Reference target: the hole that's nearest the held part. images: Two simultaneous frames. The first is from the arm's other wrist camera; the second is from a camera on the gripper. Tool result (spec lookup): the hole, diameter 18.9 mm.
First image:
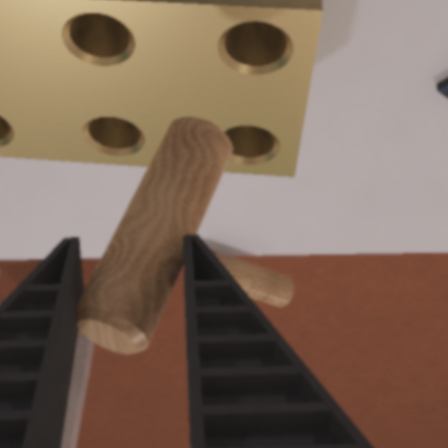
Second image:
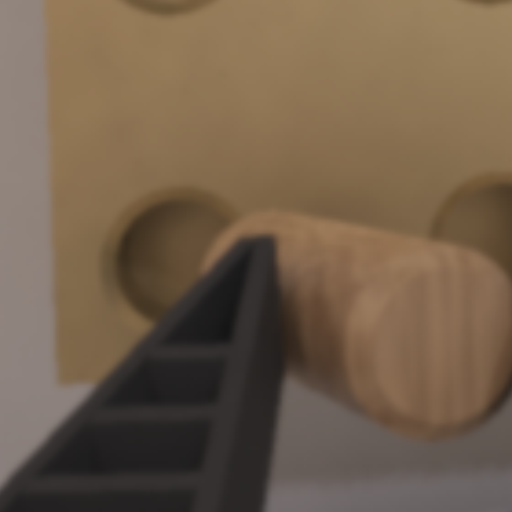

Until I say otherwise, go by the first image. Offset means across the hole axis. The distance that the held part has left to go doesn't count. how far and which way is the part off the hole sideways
13 mm left

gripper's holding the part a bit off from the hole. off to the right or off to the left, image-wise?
to the left

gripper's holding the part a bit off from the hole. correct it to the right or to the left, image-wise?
to the right

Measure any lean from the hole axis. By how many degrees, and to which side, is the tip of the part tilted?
15° to the right

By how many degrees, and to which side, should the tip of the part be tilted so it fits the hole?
15° to the left

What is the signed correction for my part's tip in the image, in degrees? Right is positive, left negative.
-15°
